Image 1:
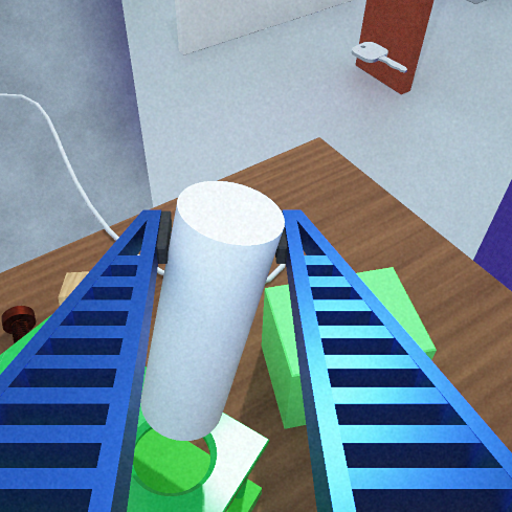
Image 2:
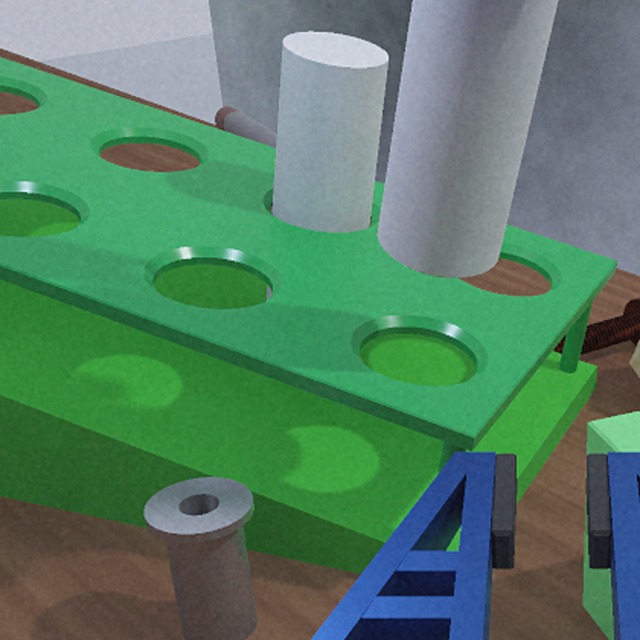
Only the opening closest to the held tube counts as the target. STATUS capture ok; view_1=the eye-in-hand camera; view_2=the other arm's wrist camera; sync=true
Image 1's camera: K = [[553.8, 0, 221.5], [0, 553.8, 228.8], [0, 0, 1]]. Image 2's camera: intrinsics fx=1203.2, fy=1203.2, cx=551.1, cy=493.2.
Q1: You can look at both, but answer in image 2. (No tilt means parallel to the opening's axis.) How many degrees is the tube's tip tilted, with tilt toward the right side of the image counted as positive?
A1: -2°
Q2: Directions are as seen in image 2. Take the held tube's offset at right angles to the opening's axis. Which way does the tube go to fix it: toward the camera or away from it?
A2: Away from the camera, 2.0 mm.
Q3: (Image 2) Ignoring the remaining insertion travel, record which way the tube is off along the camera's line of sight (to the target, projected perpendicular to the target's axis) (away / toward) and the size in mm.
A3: Toward, 2.0 mm
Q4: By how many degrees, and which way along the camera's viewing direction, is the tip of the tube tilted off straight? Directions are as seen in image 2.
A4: 6° away from the camera
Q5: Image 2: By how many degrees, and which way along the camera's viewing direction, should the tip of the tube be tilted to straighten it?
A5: 6° toward the camera
